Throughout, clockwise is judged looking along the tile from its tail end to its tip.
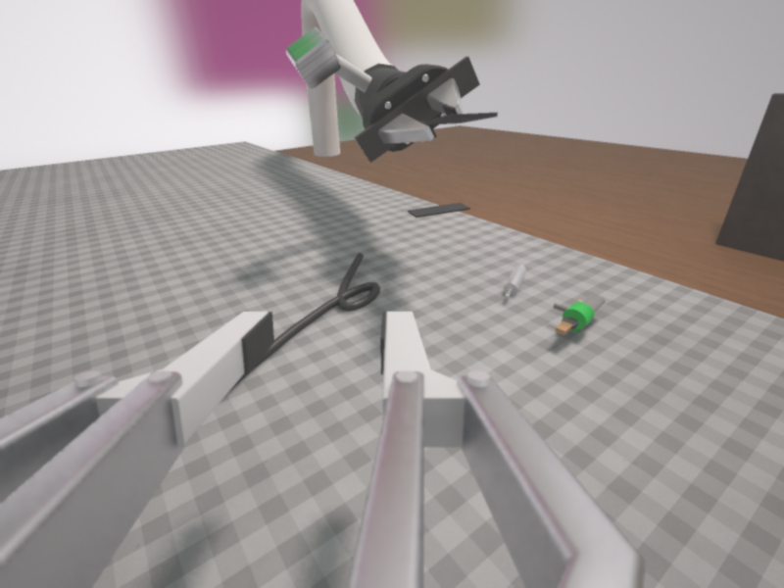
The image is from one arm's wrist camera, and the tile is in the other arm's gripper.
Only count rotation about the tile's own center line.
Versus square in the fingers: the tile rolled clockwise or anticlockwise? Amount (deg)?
anticlockwise, 31 deg
